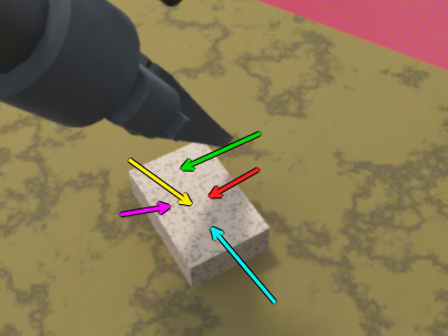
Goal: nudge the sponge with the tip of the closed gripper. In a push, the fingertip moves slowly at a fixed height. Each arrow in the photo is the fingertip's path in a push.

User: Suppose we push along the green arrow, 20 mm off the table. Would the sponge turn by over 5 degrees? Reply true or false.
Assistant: true
